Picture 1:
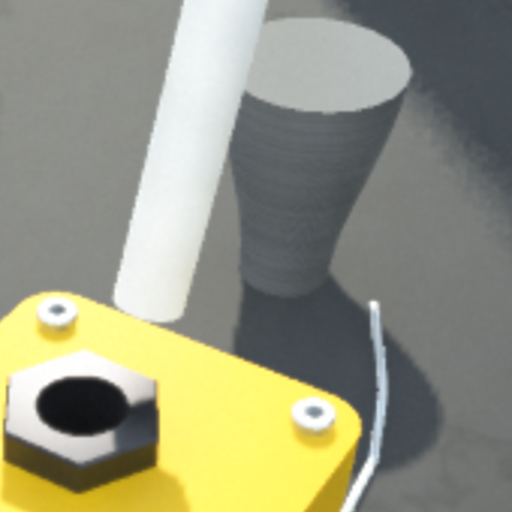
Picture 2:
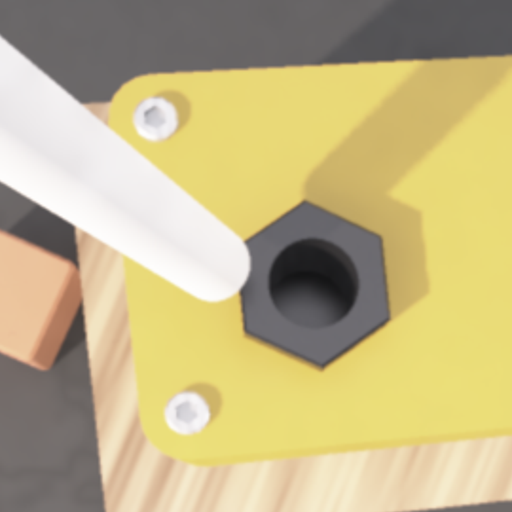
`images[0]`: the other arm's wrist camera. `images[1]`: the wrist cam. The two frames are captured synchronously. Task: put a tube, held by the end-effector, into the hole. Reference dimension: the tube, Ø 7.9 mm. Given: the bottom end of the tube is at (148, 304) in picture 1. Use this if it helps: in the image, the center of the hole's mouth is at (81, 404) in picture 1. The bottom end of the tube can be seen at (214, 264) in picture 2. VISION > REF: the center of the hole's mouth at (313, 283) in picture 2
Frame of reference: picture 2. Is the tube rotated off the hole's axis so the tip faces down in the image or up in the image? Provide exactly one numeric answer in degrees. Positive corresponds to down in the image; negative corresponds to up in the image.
1
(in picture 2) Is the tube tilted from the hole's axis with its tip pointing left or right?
right
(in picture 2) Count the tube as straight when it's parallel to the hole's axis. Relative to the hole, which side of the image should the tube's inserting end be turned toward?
Left
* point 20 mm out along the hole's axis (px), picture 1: (87, 254)
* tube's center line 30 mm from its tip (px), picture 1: (217, 32)
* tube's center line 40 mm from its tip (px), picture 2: (57, 152)
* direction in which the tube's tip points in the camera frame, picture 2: [0.10, 0.04, 0.99]
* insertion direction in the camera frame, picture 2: [-0.16, 0.02, 0.99]
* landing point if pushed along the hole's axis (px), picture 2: (216, 276)
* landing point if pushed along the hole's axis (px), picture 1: (144, 357)
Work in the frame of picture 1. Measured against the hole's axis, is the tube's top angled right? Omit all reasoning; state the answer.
yes
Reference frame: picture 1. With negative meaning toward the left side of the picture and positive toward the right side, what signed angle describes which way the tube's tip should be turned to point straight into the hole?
+9°
